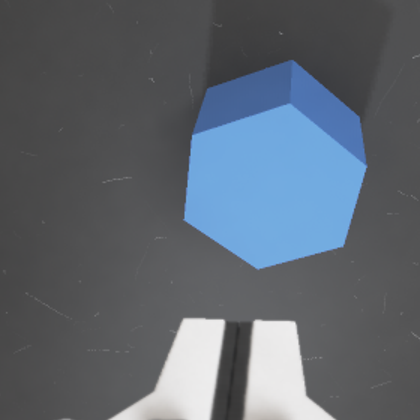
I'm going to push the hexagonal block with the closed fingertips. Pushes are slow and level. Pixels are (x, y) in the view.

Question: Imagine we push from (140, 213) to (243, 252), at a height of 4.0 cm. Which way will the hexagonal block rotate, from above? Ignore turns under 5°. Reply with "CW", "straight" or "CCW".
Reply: CCW

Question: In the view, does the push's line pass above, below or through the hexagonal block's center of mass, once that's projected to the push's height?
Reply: Below it

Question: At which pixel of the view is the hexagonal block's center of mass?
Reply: (274, 166)

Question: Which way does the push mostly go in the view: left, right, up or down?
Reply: right
